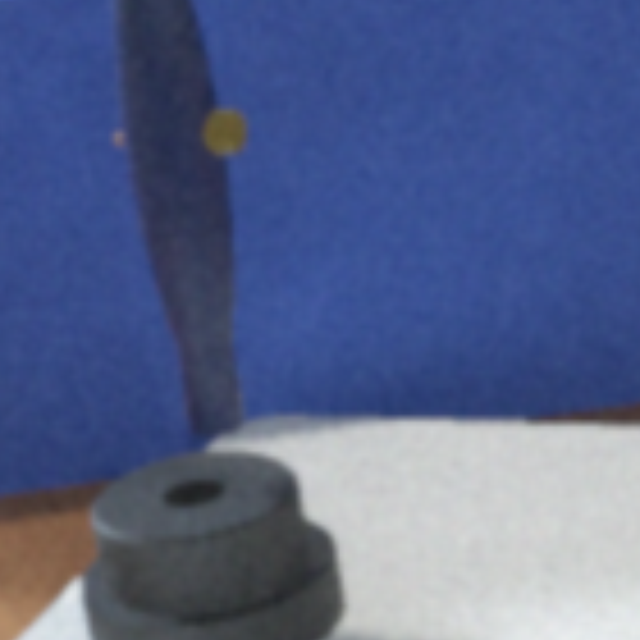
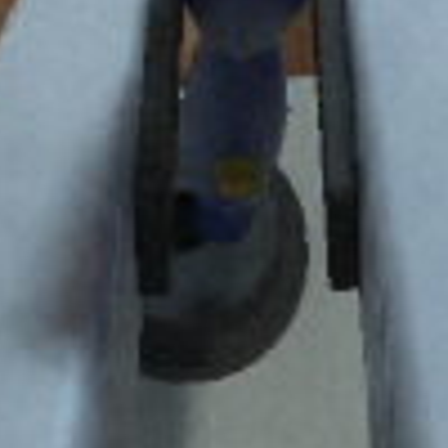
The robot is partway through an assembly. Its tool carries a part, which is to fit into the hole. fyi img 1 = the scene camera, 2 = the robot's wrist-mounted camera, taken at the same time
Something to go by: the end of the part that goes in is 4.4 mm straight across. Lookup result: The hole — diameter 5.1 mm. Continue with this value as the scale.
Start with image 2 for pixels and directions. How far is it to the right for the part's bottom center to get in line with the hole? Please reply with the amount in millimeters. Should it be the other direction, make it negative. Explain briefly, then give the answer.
Bottom at (224, 217), hole at (183, 221)
Gap along the axis ≈ 4.0 mm
Pushed straight in, it lands at (225, 232)
Its miss has a component of 40.1 px to the right
Scale that way ≈ 12.36 px/mm
Offset = 40.1 / 12.36 = 3.2 mm
So: -3.2
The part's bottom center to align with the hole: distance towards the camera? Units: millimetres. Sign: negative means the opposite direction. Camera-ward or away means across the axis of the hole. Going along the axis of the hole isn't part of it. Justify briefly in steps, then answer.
Image 2: bottom at (224, 217), hole at (183, 221)
Image 1: bottom at (217, 427), hole at (194, 493)
Let g be the gap along the axis, d the offset away from image 2's camera, and s the offset to the right in image 2
s ≈ 3.2 mm
In image 2 it looks -0.2 mm out along the axis: 0.29 g + 0.96 d - 0.03 s = -0.2
In image 1 it looks 4.6 mm out along the axis: 0.92 g + 0.18 d + 0.36 s = 4.6
Solving: g = 4.0 mm, d = -1.3 mm
So: -1.3
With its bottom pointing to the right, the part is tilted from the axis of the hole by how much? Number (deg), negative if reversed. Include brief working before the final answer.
Bottom at (224, 217)
30 mm back along its center line: (236, 80)
If it were straight, that would be at (210, 82)
The difference has a component of 25.5 px to the right
At about 14.89 px/mm, that's 25.5 / 14.89 = 1.7 mm
Its top leans asin(1.7 / 30) = 3° that way, so its bottom points to the left
So: -3
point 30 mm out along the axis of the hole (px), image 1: (124, 126)
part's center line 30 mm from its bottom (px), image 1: (159, 51)
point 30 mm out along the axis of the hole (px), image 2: (163, 90)
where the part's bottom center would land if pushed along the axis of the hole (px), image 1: (226, 475)
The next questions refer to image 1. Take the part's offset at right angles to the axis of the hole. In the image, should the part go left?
Yes
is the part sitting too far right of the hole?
yes
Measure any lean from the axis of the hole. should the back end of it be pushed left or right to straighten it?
left
